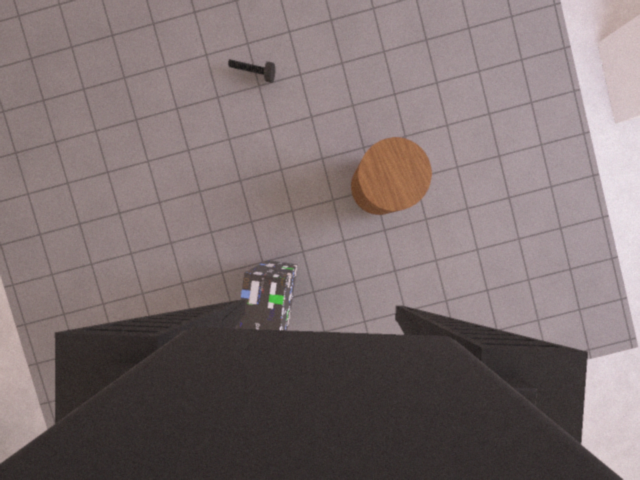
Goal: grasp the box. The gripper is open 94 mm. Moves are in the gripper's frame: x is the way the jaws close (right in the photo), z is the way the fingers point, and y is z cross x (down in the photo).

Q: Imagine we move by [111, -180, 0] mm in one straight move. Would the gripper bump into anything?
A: No

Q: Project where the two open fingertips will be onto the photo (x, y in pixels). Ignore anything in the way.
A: [436, 16] and [594, 20]

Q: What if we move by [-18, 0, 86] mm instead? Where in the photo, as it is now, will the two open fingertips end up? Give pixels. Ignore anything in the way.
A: [252, 280] and [351, 283]

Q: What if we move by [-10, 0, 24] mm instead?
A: [241, 296] and [372, 301]

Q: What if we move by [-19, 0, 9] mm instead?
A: [221, 302] and [362, 307]

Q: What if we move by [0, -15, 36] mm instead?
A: [259, 273] and [382, 277]
